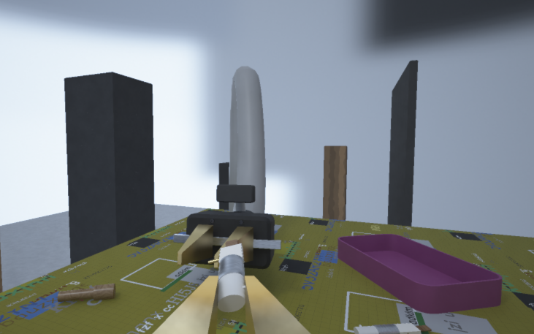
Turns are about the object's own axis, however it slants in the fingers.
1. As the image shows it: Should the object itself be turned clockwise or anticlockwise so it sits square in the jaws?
Clockwise
